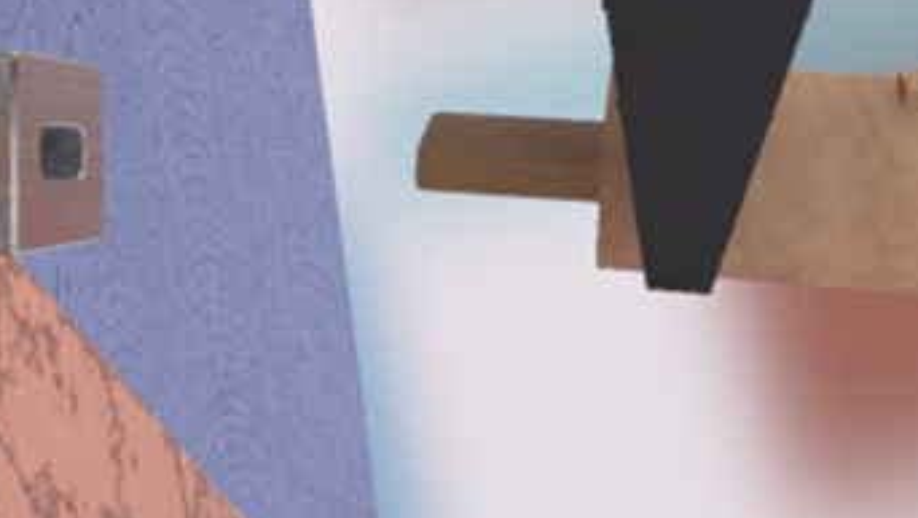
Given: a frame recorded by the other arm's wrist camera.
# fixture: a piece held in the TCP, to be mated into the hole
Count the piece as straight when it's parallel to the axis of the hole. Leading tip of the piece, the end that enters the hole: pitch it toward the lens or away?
Toward the lens

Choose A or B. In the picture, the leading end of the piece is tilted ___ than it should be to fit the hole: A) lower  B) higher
B
